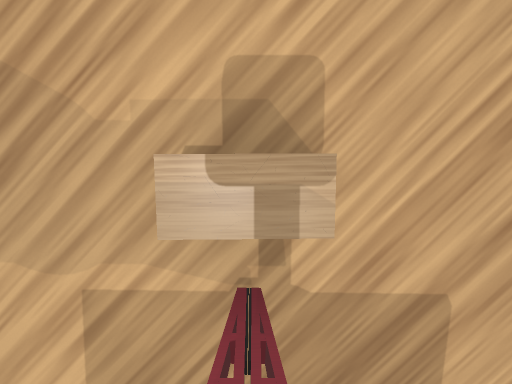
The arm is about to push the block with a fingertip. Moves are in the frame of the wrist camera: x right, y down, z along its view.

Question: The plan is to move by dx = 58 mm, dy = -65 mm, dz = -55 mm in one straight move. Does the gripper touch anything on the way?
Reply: Yes
